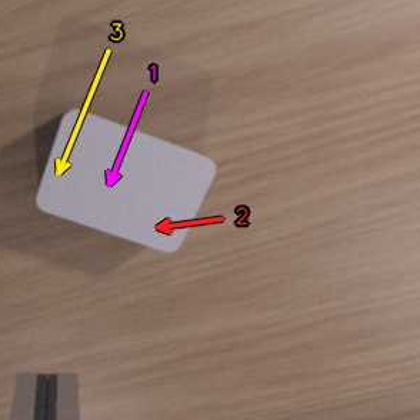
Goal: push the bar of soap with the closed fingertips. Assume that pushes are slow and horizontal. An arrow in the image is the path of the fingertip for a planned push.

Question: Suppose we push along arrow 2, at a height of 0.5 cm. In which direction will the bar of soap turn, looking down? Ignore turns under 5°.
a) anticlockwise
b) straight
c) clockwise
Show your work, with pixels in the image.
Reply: The push goes from [222, 218] to [157, 227].
In the image, it goes mostly left.
The center of mass is at [121, 180].
The push's line passes below the center of mass.
Pushing left, below the center of mass, turns it clockwise.
Answer: c
